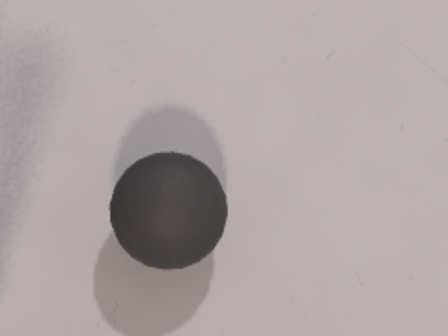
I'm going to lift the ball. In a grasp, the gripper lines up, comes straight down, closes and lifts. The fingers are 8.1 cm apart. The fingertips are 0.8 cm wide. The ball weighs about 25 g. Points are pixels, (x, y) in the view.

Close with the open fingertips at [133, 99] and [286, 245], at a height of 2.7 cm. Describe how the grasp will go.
It slips out as the fingers close.
